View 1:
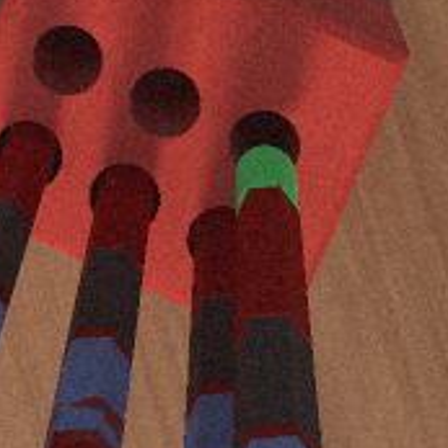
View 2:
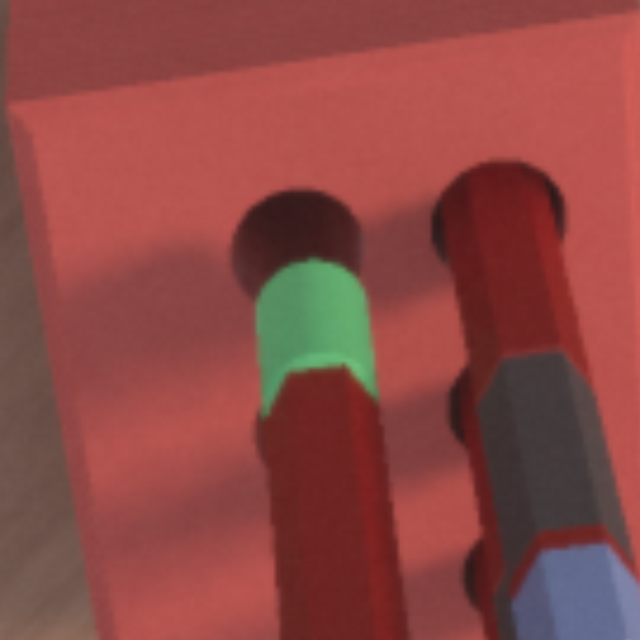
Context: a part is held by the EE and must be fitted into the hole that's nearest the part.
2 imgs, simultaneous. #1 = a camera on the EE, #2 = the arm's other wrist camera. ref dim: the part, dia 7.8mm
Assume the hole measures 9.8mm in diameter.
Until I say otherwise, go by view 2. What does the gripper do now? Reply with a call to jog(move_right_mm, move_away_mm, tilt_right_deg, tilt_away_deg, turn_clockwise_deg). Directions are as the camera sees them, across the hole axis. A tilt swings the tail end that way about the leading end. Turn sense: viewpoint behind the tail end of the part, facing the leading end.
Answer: jog(-0.5, 0.2, 0, -1, 0)
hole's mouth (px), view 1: x=264, y=145
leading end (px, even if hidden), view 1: x=265, y=172
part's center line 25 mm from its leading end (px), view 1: x=268, y=246
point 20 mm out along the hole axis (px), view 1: x=267, y=199
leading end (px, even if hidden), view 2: x=310, y=306
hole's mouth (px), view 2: x=297, y=252
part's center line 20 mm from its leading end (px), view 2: x=325, y=451
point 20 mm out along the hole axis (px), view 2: x=312, y=386
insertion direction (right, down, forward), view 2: [0.00, -0.65, 0.76]
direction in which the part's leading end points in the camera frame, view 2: [0.00, -0.65, 0.76]
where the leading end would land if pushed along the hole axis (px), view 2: x=304, y=248
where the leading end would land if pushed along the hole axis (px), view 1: x=264, y=150
